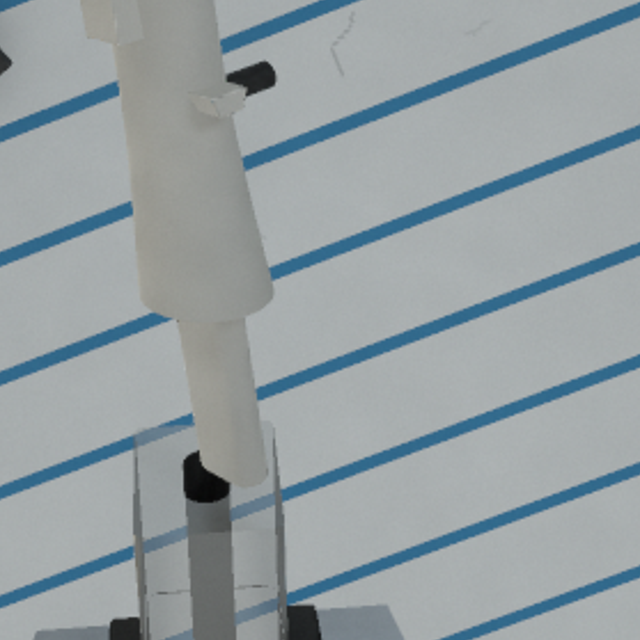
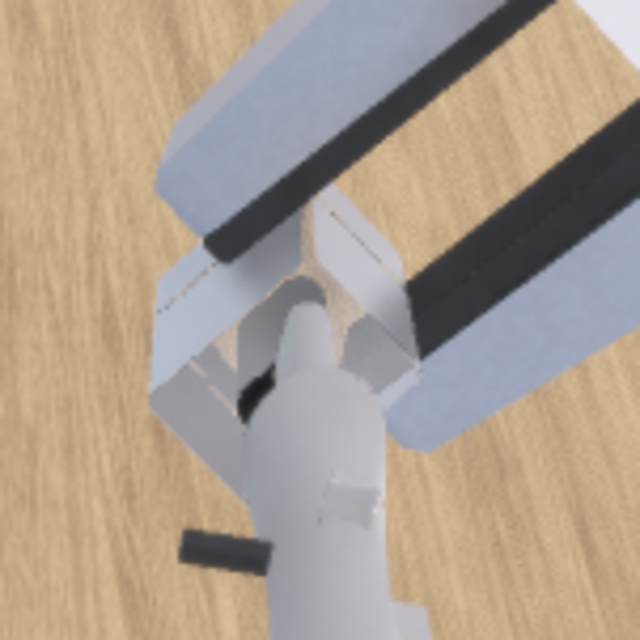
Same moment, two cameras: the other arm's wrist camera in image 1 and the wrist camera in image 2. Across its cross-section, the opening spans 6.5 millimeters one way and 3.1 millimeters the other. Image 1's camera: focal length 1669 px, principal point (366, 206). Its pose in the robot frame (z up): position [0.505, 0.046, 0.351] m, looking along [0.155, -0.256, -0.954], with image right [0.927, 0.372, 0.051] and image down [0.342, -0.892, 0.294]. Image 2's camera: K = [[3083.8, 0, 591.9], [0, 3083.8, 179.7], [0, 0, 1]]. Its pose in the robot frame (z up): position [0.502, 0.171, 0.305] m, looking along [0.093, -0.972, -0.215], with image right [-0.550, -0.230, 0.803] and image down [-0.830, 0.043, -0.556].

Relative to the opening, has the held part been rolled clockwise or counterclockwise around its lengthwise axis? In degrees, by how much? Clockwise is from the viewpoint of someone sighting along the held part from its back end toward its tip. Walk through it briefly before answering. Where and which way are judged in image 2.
Across its tip, its midline runs from (280, 341) to (323, 349)
Matched to the opening, that would run from (287, 330) to (316, 359)
So it's rolled about 36° counterclockwise
=> counterclockwise, 36°

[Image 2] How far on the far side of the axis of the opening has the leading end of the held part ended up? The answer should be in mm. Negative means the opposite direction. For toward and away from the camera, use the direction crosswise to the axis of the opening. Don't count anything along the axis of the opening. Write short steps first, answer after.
Image 2: tip at (301, 345), opening at (284, 387)
Image 1: tip at (234, 469), opening at (206, 475)
Let g be the gap along the axis, d the offset away from image 2's camera, and s the offset to the right in image 2
s ≈ 1.2 mm
In image 2 it looks -2.5 mm out along the axis: 0.34 g + 0.94 d - 0.01 s = -2.5
In image 1 it looks 0.3 mm out along the axis: 0.83 g + 0.36 d - 0.44 s = 0.3
Solving: g = 2.5 mm, d = -3.6 mm
=> -3.6

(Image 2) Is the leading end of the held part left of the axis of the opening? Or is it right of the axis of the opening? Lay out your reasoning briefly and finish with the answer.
Tip at (301, 345), opening at (284, 387)
Gap along the axis ≈ 2.4 mm
Pushed straight in, it lands at (301, 332)
Its miss has a component of 19.3 px right
Scale that way ≈ 16.7 px/mm
Offset = 19.3 / 16.7 = 1.2 mm
=> right

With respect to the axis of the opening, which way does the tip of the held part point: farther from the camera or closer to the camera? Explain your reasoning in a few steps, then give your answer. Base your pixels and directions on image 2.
If it were straight, the held part would be seen about 19° from end-on
It's seen about 26° from end-on
Its back end leans 26 - 19 = 7° farther from the camera, so its tip points closer to the camera
=> closer

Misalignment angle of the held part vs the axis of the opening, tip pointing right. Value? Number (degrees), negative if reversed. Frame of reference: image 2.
-1

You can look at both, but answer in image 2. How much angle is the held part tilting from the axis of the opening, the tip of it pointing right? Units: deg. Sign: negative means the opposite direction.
-1

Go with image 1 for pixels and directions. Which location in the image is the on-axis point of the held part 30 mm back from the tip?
(168, 58)

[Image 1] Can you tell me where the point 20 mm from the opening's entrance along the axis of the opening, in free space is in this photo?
(193, 224)

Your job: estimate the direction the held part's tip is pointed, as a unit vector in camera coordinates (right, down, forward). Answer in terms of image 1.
[0.11, 0.92, 0.38]

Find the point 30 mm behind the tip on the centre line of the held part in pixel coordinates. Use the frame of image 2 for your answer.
(329, 600)

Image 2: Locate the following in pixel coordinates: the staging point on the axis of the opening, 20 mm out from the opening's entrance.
(290, 512)

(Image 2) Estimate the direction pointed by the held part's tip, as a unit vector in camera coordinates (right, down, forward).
[-0.13, -0.38, 0.92]

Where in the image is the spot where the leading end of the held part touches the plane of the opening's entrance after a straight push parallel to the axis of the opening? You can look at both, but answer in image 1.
(236, 498)

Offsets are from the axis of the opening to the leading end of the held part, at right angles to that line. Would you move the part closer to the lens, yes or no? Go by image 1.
No

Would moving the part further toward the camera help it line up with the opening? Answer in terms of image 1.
No
